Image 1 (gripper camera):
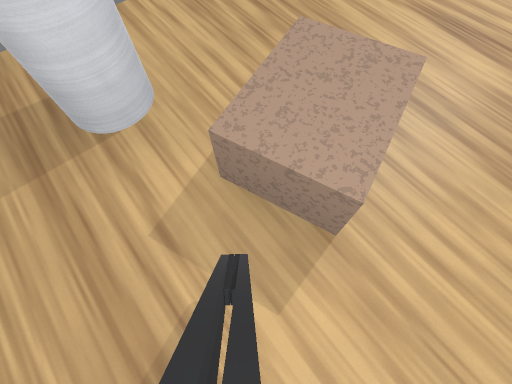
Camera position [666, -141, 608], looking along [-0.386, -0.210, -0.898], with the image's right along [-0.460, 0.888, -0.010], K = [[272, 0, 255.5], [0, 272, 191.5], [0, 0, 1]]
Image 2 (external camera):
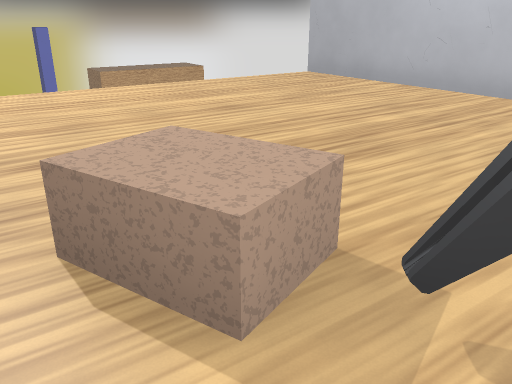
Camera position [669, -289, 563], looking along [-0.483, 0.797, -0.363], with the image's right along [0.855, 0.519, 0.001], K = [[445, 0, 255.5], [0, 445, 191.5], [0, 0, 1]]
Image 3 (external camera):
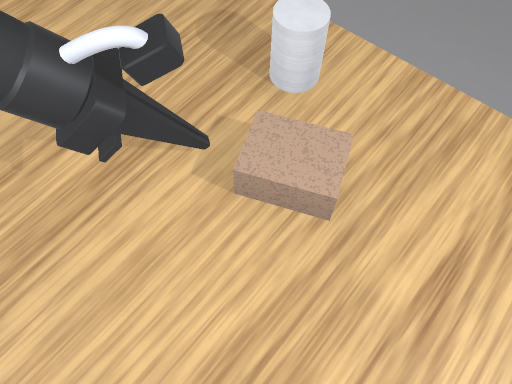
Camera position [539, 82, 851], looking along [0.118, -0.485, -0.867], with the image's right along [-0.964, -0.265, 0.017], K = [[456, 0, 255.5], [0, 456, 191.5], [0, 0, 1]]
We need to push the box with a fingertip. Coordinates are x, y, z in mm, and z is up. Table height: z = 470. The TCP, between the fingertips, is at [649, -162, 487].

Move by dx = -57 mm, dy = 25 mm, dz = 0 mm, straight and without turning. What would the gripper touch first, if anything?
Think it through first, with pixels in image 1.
Path of the gripper's tip: [235, 260] to [335, 181]
Height above the table: 17 mm to 17 mm
After 39 mm, a finger hits the box at [312, 202].
Answer: The box
